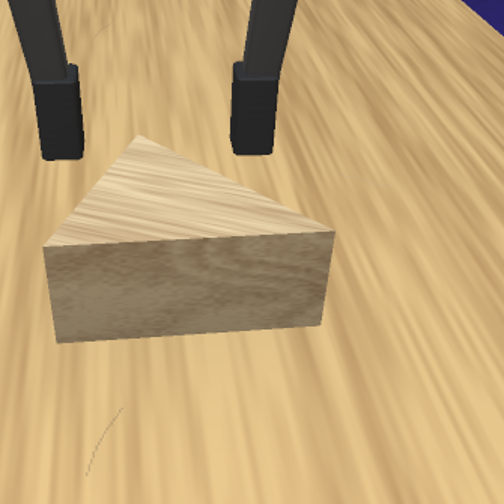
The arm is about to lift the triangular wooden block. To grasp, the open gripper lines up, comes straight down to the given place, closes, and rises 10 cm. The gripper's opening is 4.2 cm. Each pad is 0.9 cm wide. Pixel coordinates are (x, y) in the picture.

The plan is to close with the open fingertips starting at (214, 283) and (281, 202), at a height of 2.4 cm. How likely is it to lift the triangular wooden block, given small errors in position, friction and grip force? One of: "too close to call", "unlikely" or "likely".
too close to call
